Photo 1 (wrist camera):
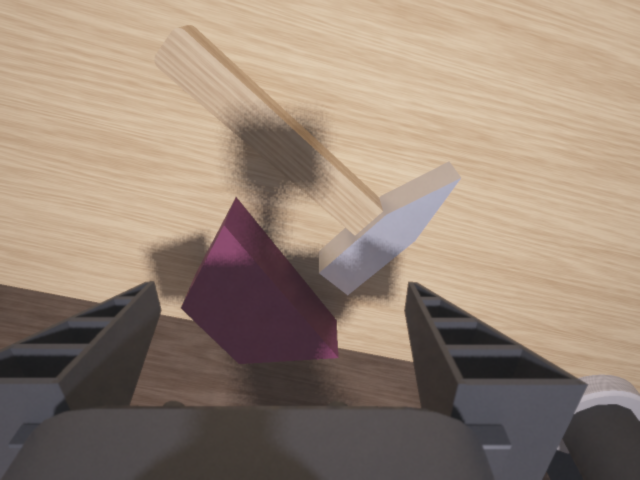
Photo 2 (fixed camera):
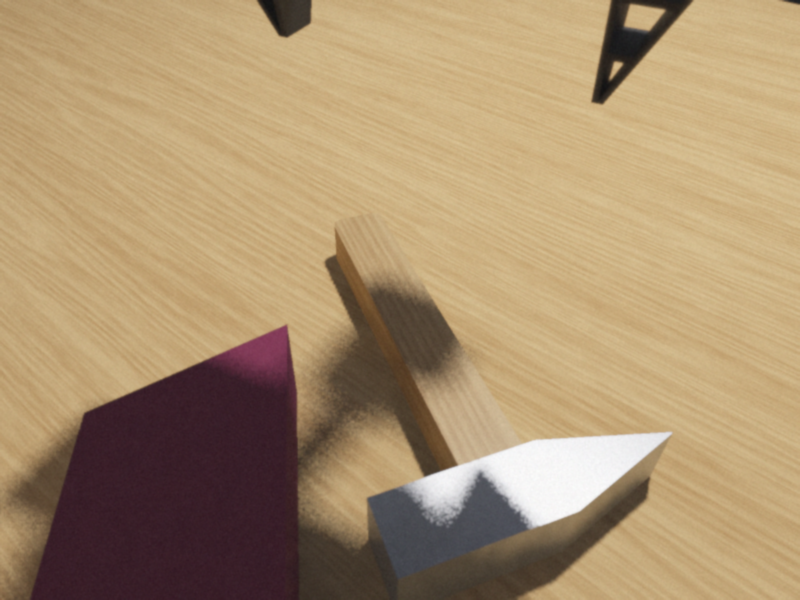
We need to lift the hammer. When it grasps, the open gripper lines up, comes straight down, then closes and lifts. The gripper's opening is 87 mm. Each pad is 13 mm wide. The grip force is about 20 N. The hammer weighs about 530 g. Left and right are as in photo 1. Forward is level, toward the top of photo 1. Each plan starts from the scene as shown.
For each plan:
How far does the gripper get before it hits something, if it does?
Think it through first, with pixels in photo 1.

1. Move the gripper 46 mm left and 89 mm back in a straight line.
Path of the gripper's tip: (282, 296) to (192, 447)
Height above the table: 138 mm to 138 mm
Nothing is in the way.
Answer: All the way

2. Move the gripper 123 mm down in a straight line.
Path of the gripper's tip: (282, 296) to (298, 167)
Height above the table: 138 mm to 15 mm
Nothing is in the way.
Answer: All the way

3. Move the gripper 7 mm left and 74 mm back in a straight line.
Path of the gripper's tip: (282, 296) to (274, 427)
Height above the table: 138 mm to 138 mm
Nothing is in the way.
Answer: All the way
